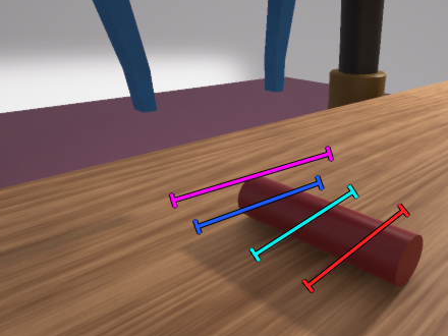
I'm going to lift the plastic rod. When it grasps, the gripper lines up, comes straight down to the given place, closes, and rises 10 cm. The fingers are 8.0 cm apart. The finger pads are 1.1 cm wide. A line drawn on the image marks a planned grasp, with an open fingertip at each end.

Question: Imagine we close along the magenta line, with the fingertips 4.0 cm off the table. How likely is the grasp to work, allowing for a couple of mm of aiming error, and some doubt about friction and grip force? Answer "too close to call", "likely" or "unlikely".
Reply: unlikely
